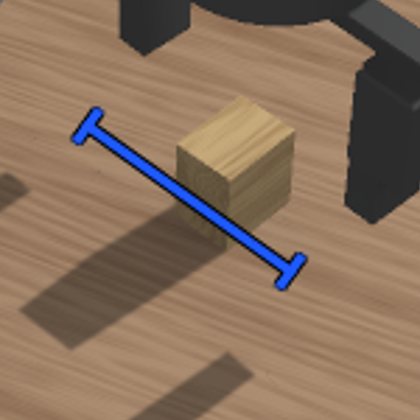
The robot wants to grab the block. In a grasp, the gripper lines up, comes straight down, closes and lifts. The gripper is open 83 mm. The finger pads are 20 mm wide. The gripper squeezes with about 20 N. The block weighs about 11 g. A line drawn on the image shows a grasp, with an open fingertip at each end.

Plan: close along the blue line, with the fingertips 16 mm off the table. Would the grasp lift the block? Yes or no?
Yes
